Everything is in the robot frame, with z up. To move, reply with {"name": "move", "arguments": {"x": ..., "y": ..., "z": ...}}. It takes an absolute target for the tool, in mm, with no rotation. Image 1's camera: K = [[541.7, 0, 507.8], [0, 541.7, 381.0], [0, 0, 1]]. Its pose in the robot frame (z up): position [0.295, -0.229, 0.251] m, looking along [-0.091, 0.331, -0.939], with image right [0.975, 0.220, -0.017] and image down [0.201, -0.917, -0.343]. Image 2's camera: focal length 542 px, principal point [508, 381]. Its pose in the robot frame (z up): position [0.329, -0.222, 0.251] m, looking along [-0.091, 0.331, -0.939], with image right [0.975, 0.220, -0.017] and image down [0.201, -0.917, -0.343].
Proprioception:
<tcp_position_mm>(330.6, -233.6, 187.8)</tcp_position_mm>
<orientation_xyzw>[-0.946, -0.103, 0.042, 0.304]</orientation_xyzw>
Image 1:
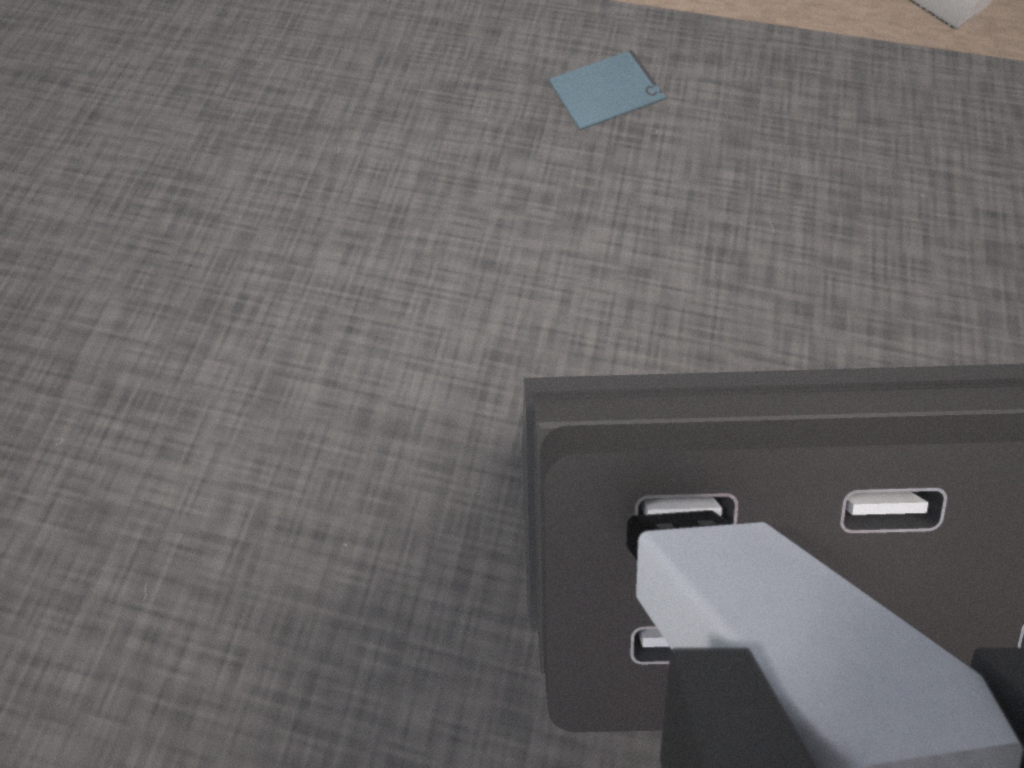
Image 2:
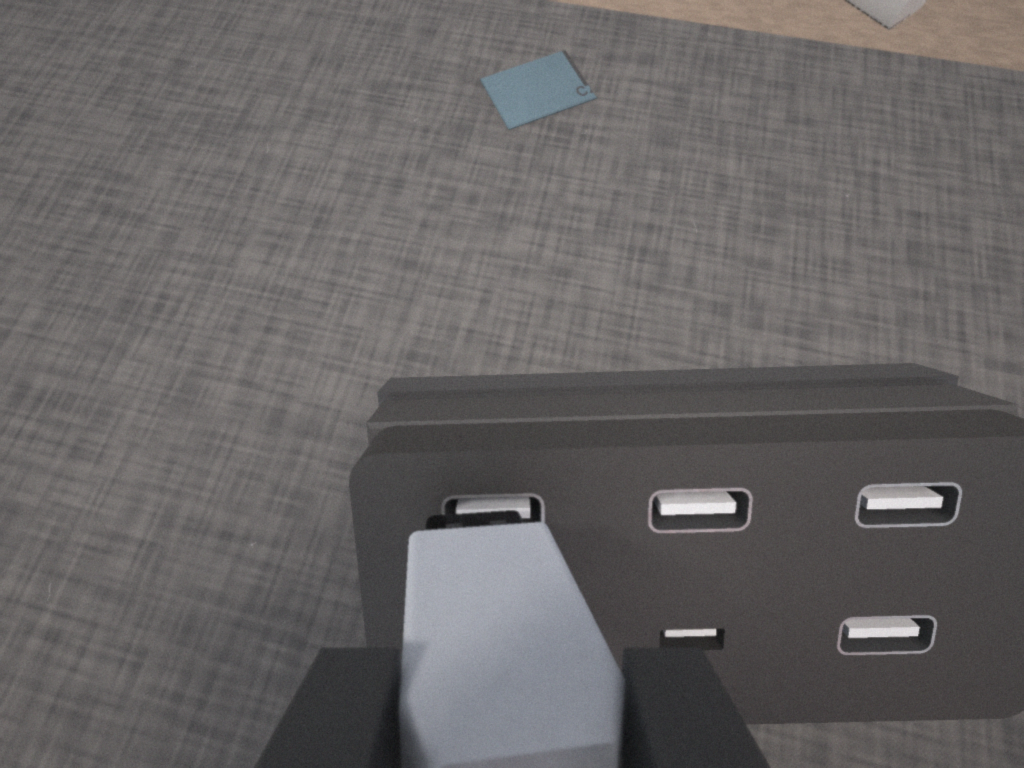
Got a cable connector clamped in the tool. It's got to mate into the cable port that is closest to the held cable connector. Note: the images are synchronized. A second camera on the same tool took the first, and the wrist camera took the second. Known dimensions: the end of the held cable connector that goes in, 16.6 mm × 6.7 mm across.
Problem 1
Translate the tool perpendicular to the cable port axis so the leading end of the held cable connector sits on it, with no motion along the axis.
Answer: {"name": "move", "arguments": {"x": 333.6, "y": -231.9, "z": 188.4}}

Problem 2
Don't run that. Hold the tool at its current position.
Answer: {"name": "move", "arguments": {"x": 330.6, "y": -233.6, "z": 187.8}}

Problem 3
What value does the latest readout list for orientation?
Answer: [-0.946, -0.103, 0.042, 0.304]
